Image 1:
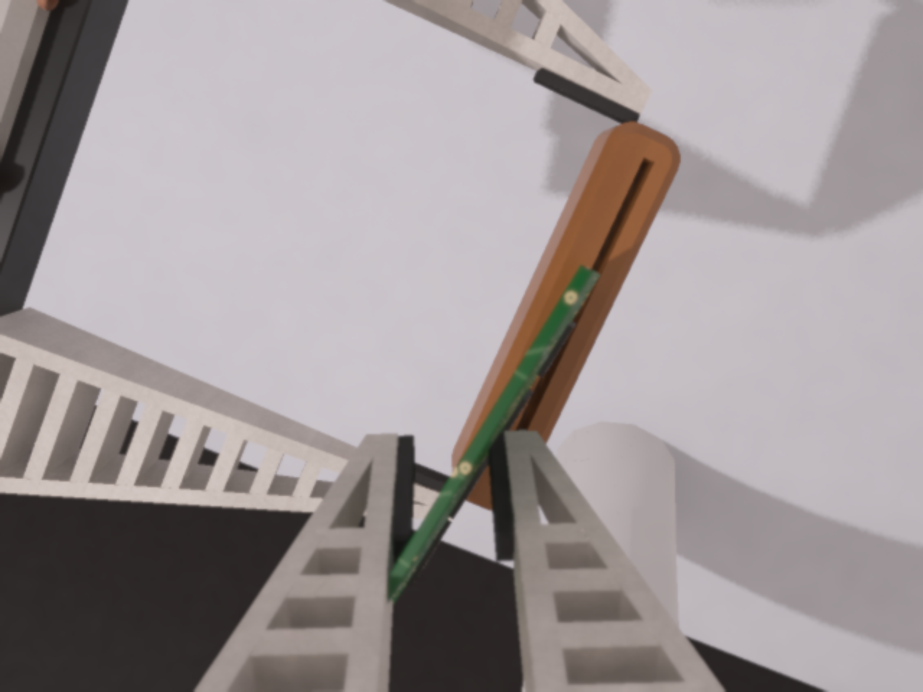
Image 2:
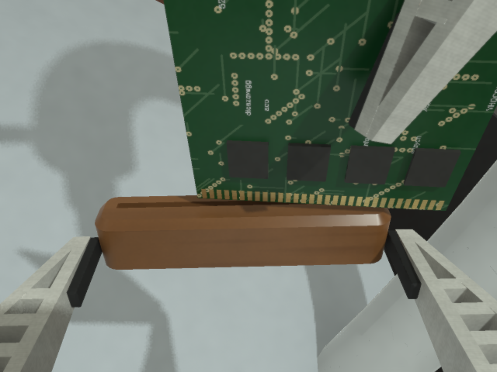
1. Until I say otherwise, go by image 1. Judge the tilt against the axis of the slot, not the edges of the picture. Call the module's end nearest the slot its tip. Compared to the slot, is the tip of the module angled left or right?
Right.

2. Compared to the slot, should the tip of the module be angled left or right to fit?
Left.

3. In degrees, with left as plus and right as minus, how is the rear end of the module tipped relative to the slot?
+11°

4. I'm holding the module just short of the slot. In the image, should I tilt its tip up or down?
Up

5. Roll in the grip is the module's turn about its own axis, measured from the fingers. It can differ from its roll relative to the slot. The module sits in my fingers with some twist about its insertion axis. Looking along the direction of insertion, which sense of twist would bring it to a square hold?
Counterclockwise

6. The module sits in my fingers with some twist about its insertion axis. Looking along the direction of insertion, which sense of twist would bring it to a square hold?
Counterclockwise

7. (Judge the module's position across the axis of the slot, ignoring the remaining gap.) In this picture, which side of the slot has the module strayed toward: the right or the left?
It has strayed toward the left.

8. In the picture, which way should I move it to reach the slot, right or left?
right

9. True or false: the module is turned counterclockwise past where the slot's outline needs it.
False

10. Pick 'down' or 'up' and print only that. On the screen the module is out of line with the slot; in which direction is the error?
down
